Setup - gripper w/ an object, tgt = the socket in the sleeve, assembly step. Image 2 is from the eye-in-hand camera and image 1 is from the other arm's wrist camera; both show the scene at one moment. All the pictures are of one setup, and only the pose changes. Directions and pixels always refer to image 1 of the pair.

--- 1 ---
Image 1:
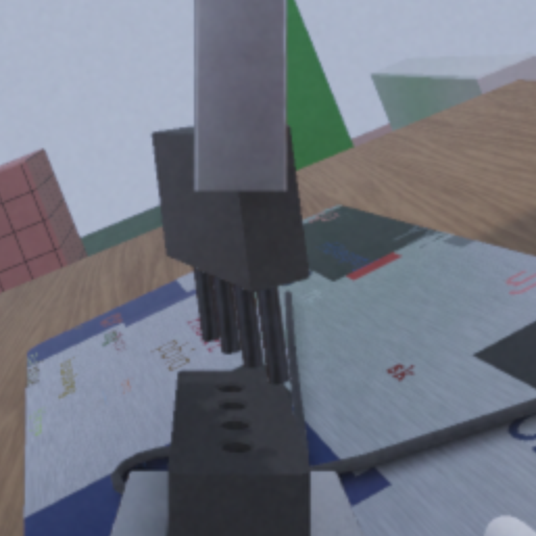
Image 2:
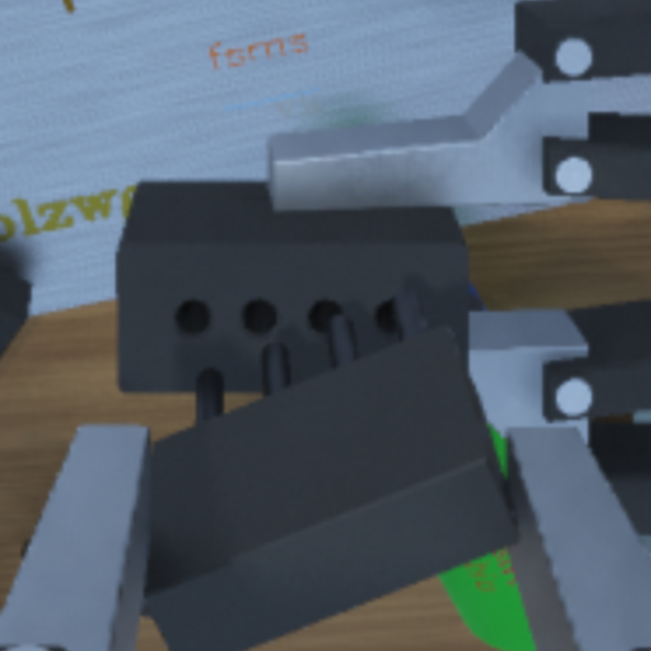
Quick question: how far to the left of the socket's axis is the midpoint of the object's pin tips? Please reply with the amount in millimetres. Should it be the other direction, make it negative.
-1.4
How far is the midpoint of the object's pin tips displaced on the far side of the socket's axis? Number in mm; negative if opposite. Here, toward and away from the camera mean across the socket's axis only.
-1.5
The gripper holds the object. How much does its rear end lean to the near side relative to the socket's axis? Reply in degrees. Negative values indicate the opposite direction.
3
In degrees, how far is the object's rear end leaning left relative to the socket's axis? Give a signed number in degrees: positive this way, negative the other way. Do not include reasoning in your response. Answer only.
7
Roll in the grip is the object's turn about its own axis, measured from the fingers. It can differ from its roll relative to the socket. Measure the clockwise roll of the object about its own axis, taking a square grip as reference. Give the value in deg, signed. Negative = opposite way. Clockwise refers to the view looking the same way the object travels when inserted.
-22
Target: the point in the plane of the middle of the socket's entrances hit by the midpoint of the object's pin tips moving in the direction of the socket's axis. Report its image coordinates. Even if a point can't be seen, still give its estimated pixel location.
[242, 416]

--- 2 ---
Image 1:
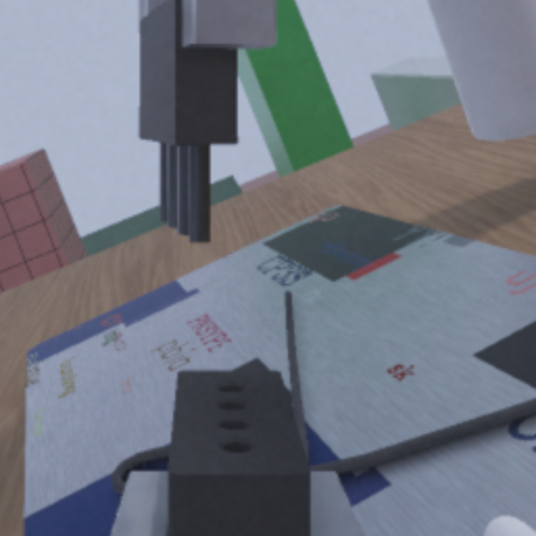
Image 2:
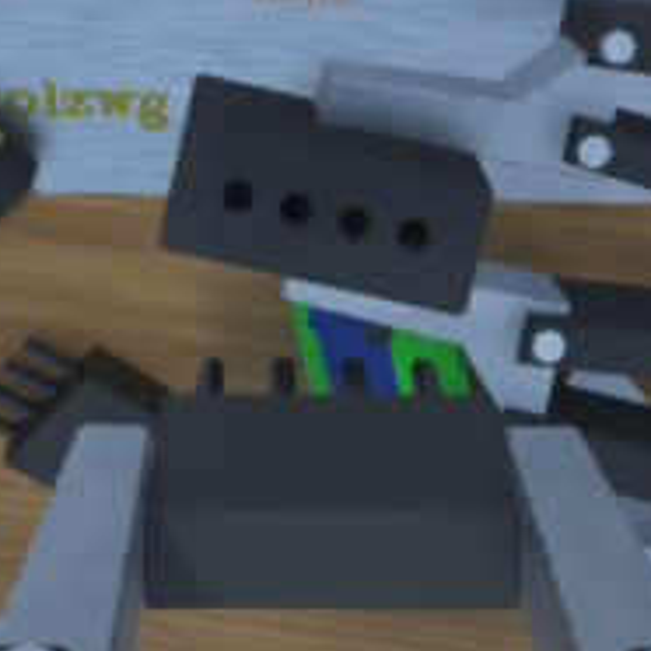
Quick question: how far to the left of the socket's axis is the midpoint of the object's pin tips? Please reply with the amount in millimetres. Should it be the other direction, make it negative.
7.8
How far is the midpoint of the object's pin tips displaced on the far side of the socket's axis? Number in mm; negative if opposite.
0.2
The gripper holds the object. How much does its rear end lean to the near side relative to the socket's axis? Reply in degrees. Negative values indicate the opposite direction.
0
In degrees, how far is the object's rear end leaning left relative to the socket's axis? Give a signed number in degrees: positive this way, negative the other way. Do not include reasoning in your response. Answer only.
0
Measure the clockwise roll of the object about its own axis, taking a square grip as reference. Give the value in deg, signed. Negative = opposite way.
0
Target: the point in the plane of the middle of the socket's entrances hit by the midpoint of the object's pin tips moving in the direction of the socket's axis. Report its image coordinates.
[182, 412]

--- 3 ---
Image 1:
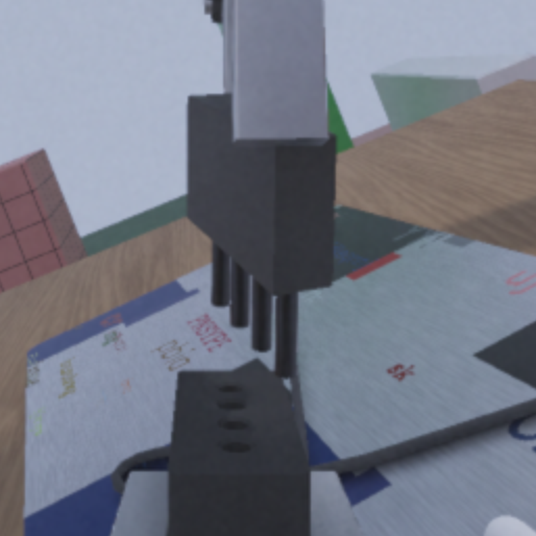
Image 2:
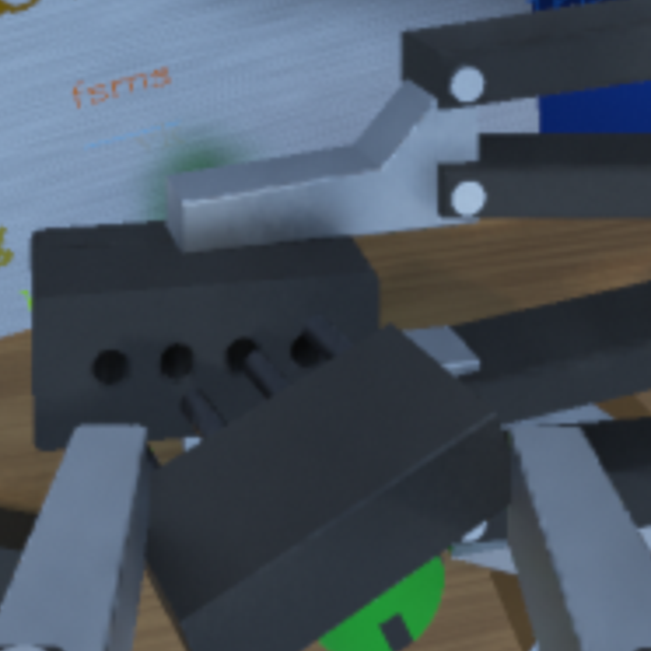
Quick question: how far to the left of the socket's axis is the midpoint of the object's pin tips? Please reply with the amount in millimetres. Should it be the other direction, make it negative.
-2.6
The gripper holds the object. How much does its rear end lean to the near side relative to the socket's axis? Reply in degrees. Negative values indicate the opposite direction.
12
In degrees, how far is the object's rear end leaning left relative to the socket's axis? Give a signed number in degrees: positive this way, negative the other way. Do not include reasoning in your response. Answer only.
-1
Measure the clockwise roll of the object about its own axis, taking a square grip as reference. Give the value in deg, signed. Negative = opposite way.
-22
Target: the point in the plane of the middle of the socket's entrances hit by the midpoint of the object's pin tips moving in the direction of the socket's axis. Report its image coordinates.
[250, 413]

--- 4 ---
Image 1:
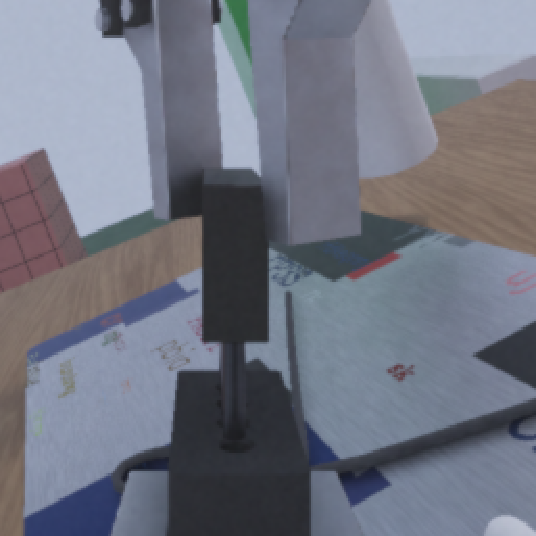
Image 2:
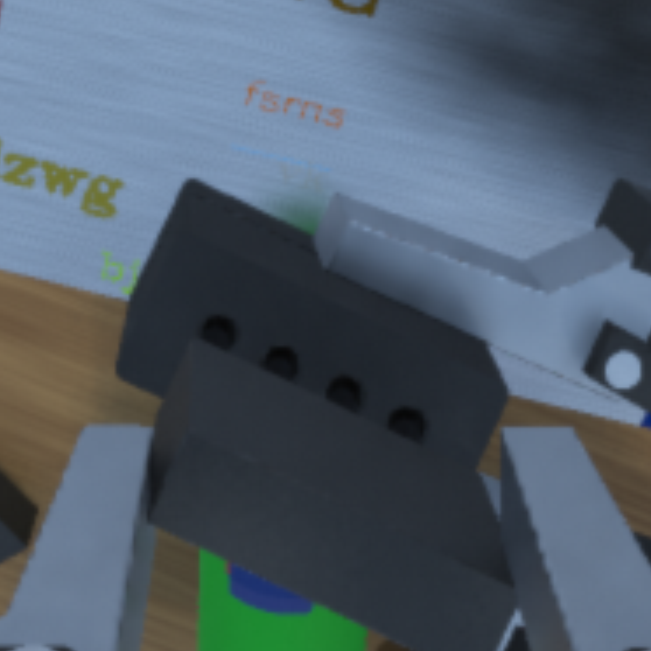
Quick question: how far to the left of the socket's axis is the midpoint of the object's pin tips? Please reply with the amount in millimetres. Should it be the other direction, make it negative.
0.3
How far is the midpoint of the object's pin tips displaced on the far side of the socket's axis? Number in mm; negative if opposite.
0.3
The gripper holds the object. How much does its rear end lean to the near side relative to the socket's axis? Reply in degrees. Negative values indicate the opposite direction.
0
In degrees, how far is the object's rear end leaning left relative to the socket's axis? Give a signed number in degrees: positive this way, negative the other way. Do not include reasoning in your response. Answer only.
0
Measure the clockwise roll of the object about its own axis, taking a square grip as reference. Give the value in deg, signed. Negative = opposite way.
26
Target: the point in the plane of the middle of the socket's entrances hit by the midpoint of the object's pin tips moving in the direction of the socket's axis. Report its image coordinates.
[231, 412]

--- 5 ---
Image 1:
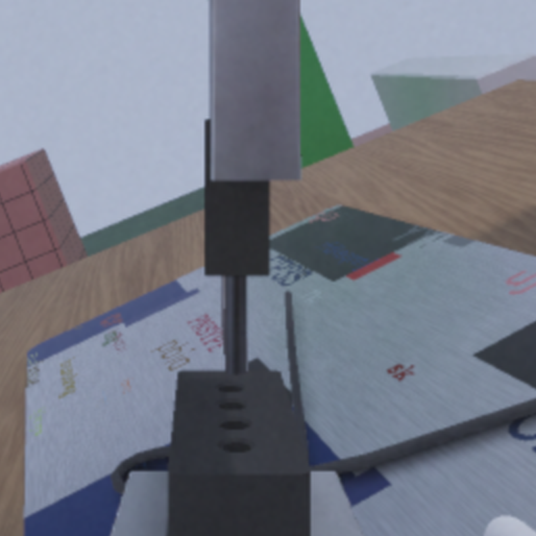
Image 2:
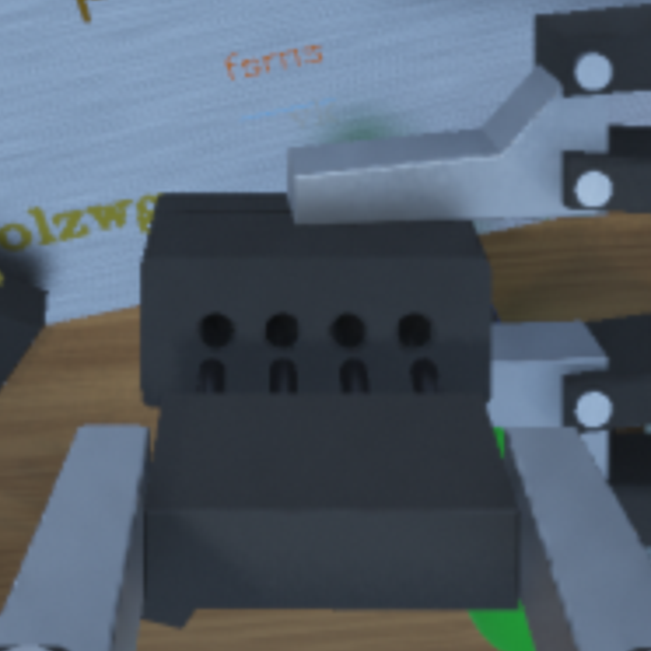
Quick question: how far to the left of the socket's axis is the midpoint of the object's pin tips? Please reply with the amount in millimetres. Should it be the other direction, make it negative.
0.0
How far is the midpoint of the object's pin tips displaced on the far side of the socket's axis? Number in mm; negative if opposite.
0.0
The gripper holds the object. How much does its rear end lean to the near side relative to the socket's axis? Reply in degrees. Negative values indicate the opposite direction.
0
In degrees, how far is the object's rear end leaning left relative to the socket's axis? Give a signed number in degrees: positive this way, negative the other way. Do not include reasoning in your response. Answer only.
0
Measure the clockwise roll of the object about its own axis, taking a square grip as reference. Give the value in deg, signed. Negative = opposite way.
0
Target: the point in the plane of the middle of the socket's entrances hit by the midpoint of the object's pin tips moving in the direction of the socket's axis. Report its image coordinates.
[233, 413]
